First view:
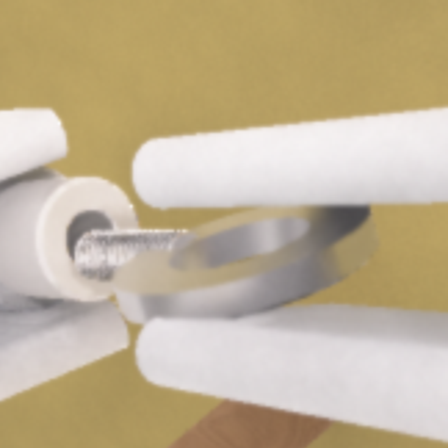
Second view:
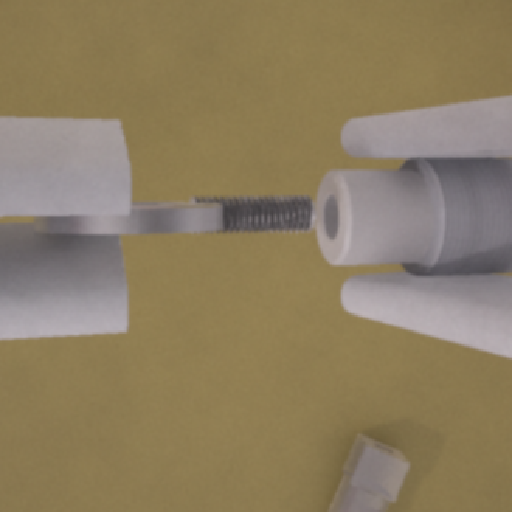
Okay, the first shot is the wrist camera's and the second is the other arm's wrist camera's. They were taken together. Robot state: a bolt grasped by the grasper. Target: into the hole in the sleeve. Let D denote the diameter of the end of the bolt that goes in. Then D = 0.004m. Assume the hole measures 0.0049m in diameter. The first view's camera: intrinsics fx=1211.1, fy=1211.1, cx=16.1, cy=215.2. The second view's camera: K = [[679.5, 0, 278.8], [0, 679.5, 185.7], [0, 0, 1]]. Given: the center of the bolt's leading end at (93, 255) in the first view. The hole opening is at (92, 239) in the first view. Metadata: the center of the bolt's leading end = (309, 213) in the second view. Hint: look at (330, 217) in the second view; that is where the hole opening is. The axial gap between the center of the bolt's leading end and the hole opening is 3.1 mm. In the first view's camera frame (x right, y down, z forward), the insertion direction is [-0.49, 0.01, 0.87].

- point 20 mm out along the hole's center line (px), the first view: (250, 241)
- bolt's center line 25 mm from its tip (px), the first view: (315, 262)
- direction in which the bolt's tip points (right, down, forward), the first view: [-0.50, 0.01, 0.87]
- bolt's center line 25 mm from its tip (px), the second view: (57, 216)
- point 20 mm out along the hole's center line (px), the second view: (142, 220)
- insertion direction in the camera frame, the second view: [0.96, 0.00, 0.28]
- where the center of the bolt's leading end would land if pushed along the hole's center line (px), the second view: (337, 213)
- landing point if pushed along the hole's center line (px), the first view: (73, 254)

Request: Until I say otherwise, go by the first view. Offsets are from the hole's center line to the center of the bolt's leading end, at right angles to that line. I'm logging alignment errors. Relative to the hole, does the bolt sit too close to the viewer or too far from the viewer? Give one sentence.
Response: It sits too close to the viewer.

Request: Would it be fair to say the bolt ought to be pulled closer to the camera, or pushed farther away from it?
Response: pushed

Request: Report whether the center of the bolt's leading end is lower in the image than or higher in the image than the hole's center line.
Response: lower

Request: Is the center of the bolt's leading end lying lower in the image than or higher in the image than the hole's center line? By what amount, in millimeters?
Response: lower, 1 mm

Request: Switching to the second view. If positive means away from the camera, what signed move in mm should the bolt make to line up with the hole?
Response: +2 mm

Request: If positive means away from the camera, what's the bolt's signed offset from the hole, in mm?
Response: -2 mm
